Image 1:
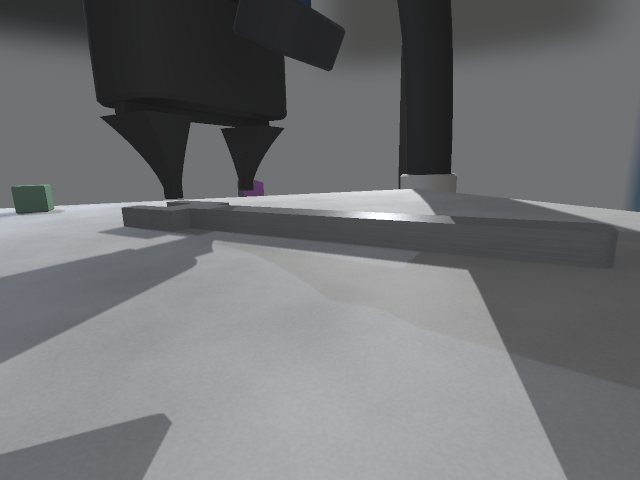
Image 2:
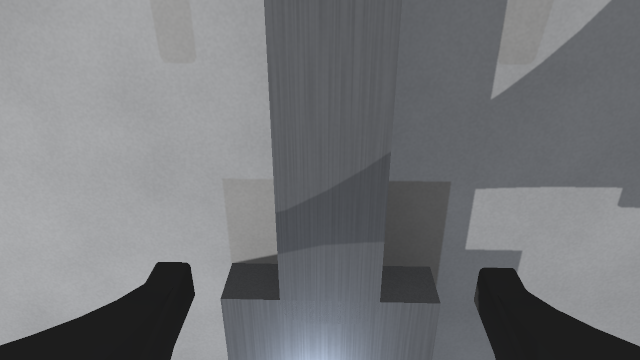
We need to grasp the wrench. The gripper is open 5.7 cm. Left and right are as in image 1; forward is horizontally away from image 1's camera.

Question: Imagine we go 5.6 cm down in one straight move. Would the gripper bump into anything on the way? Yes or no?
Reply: Yes
